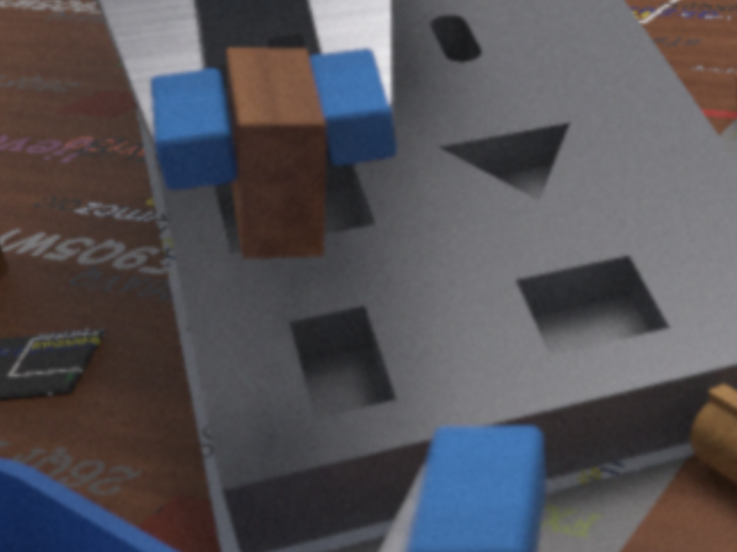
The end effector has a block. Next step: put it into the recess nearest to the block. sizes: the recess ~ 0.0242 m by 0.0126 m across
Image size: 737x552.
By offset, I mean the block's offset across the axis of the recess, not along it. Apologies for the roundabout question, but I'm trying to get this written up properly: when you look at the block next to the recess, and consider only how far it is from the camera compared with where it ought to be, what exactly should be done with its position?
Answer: Move it farther from the camera

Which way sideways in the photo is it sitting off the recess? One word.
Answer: left

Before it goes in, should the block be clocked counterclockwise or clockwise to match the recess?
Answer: counterclockwise

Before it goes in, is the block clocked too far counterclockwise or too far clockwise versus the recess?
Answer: clockwise

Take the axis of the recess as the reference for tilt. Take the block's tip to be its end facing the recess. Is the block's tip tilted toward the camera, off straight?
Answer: Yes.

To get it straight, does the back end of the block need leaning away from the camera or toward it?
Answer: Toward the camera

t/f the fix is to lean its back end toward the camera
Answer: true

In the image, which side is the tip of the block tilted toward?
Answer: Left

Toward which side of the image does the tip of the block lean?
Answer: Left
